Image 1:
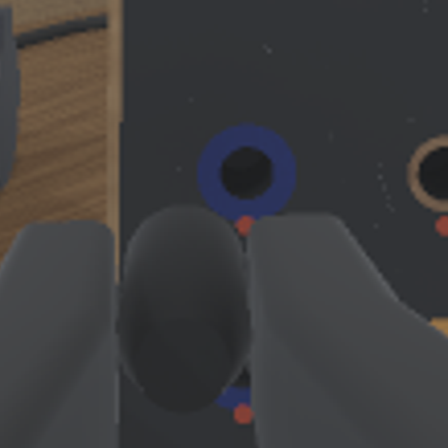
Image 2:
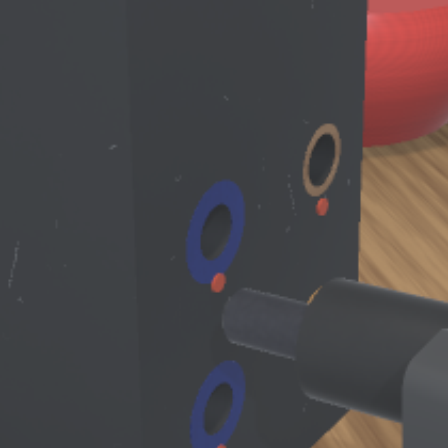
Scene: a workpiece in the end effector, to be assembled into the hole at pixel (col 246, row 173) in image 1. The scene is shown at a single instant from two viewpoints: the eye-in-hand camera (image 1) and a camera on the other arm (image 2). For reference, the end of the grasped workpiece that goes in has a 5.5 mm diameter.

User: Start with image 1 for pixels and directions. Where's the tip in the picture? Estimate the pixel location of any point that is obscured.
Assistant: (185, 233)
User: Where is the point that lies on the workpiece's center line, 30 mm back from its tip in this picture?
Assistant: (183, 331)
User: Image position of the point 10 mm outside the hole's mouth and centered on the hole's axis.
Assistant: (254, 203)
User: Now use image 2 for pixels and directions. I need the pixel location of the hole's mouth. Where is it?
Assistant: (216, 232)
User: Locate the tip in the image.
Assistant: (233, 313)
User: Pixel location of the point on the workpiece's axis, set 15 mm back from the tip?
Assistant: (365, 348)
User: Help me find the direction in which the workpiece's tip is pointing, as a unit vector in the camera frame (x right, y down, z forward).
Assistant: [-0.82, -0.18, 0.55]
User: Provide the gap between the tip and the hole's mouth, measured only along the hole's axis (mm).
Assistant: 6.4 mm
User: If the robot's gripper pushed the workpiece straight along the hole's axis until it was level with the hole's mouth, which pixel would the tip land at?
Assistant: (179, 297)
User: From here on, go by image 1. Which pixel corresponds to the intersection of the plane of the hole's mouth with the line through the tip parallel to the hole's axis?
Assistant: (183, 212)
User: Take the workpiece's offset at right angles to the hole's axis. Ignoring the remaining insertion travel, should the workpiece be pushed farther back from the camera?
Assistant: No.
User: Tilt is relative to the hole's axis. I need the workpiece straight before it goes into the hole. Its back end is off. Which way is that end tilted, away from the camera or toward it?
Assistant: Toward the camera.
